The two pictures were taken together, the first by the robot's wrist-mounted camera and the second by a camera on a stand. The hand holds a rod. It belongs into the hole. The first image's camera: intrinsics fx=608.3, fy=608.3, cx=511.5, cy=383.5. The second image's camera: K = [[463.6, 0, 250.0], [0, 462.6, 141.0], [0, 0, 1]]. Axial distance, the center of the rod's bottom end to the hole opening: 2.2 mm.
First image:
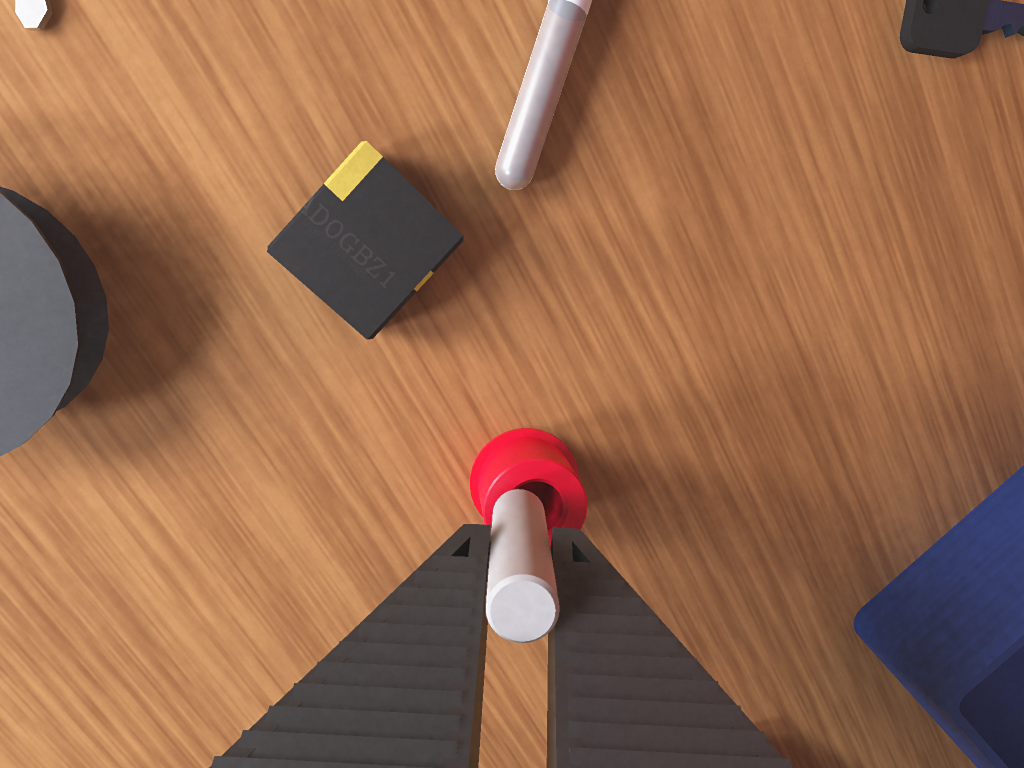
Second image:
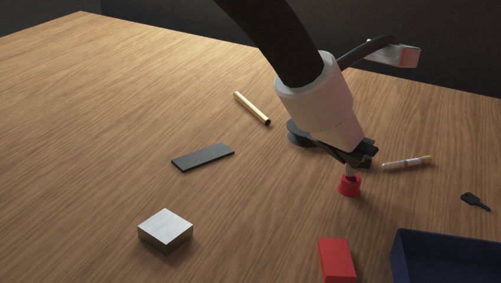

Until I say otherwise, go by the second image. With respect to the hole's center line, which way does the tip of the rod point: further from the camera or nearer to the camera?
nearer
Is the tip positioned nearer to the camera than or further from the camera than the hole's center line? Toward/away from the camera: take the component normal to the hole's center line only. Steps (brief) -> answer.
The second image: tip at (349, 175), hole at (351, 178)
The first image: tip at (518, 512), hole at (536, 509)
Let g be the gap along the axis, d the offset away from the second image's camera, and s the offset to the right in the second image
s ≈ -3.4 mm
In the second image it looks 3.4 mm out along the axis: 0.83 g + 0.55 d = 3.4
In the first image it looks -0.8 mm out along the axis: 0.43 g - 0.88 d - 0.19 s = -0.8
Solving: g = 2.3 mm, d = 2.8 mm
Final answer: further
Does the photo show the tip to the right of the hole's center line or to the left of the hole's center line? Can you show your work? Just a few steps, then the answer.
Tip at (349, 175), hole at (351, 178)
Gap along the axis ≈ 2.2 mm
Pushed straight in, it lands at (349, 176)
Its miss has a component of 2.8 px to the left
Scale that way ≈ 0.83 px/mm
Offset = 2.8 / 0.83 = 3.4 mm
Final answer: left
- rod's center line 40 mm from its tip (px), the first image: (522, 603)
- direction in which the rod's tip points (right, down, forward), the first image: [0.00, -0.15, 0.99]
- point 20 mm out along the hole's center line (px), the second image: (354, 164)
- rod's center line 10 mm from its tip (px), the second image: (350, 167)
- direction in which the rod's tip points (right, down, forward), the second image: [-0.04, 0.92, 0.40]
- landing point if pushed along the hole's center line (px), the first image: (517, 508)
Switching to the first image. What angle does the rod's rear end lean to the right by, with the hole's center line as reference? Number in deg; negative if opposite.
-6
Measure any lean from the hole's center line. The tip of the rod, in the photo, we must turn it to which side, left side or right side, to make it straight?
left
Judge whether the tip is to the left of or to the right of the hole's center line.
left
